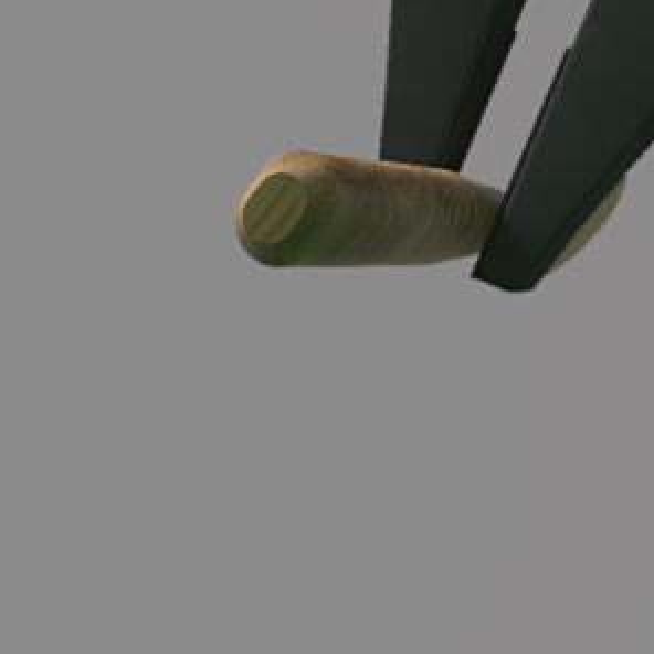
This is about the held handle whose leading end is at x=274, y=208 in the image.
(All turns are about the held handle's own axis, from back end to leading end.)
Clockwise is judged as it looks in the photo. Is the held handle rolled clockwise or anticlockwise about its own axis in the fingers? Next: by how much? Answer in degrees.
clockwise, 18°

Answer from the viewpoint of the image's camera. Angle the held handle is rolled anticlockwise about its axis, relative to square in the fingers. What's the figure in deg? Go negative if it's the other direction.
-18

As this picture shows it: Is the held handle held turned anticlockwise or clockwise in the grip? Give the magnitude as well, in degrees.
clockwise, 18°
